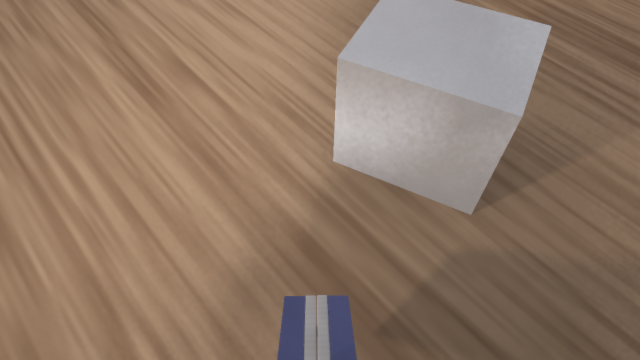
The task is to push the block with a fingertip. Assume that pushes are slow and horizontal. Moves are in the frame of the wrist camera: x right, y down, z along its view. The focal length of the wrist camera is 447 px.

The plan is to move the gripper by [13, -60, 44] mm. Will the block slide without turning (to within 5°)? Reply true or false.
false

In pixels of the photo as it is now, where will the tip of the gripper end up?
[357, 97]

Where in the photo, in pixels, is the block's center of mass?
[431, 100]

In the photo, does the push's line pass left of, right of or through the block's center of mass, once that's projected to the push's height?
Left of it

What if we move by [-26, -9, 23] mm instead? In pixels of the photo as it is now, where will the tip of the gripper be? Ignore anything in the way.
[223, 268]

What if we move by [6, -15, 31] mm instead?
[338, 241]
